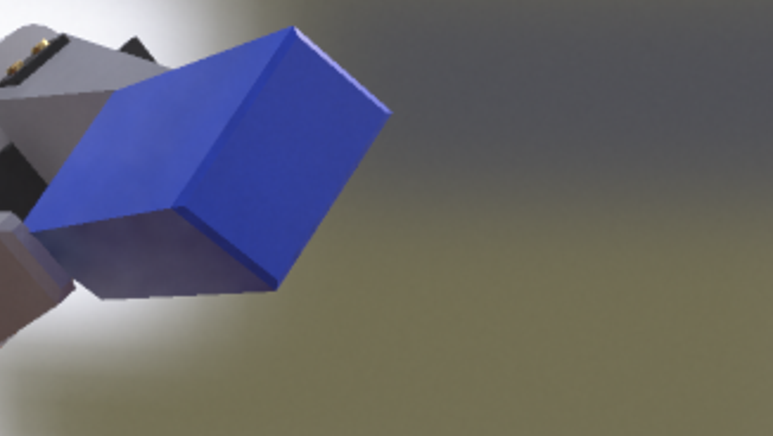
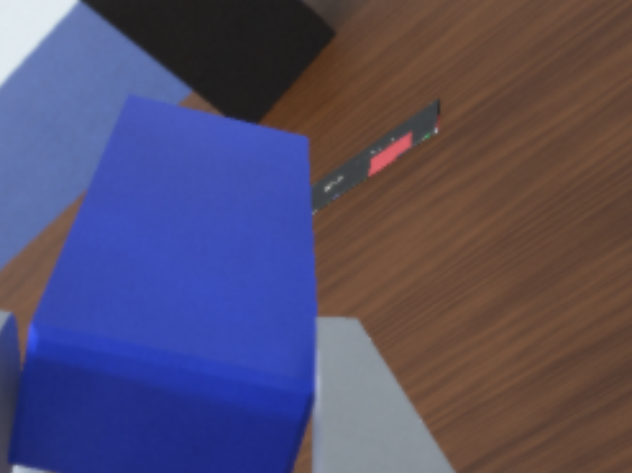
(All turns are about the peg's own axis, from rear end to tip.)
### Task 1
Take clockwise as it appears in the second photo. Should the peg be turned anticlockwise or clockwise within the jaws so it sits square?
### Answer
Anticlockwise

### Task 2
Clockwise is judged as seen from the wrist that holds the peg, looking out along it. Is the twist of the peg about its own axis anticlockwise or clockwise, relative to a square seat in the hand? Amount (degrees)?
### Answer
Clockwise, 13°

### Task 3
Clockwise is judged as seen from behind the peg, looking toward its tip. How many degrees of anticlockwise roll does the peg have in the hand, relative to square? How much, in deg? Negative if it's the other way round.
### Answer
-13

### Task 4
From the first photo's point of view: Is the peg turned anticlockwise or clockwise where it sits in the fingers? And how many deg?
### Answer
Anticlockwise, 13°
